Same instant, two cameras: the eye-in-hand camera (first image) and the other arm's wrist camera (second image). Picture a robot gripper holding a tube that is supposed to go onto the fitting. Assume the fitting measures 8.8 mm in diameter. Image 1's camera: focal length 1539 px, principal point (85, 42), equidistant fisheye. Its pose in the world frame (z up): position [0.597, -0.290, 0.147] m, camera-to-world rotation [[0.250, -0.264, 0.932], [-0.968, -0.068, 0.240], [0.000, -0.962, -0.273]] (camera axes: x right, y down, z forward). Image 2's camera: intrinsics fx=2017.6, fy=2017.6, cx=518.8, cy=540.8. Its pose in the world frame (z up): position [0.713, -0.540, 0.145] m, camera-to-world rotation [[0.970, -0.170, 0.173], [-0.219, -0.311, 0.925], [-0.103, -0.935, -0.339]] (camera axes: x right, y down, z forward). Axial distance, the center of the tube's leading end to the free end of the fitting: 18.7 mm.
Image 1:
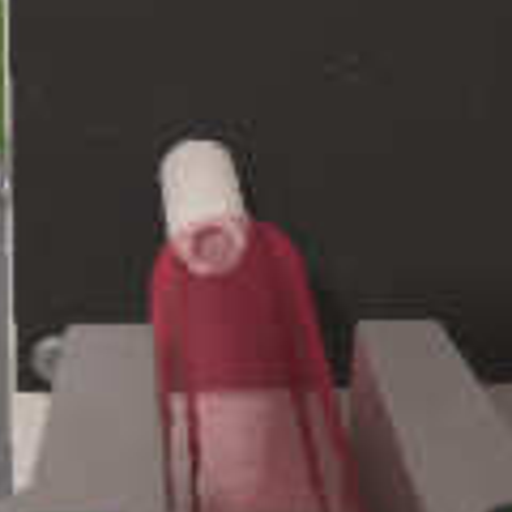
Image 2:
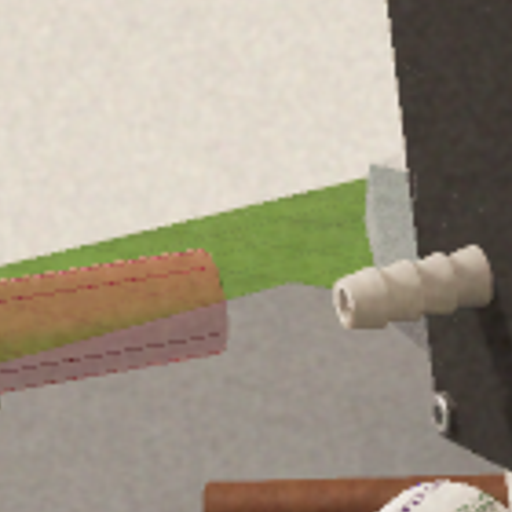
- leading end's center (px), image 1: (227, 284)
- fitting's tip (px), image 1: (211, 245)
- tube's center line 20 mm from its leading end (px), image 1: (241, 382)
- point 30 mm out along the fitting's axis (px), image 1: (237, 382)
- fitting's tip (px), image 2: (344, 304)
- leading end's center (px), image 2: (212, 301)
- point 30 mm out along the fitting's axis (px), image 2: (136, 348)
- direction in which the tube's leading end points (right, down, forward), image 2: [0.90, -0.21, 0.38]
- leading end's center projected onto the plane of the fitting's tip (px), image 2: (339, 275)
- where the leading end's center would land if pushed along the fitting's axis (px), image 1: (212, 209)

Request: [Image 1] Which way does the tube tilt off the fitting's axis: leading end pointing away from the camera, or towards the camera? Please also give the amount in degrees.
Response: 2° away

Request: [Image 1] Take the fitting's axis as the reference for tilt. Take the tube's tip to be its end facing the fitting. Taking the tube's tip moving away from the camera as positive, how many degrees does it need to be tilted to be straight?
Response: -2°

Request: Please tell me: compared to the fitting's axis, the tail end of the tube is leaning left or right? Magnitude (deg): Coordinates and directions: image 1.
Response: 1° left

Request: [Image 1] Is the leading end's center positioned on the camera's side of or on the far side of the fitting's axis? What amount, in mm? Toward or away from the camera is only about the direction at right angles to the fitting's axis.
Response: 4.1 mm to the camera's side

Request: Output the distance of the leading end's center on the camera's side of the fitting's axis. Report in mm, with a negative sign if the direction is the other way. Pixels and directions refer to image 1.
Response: 4.1

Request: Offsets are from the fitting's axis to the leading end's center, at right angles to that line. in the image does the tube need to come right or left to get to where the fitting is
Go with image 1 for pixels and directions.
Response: left

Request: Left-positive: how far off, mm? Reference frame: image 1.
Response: -0.8 mm

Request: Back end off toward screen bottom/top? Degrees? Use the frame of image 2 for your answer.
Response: Toward screen top, 2°

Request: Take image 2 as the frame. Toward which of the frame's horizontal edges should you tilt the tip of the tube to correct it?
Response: Toward the top edge
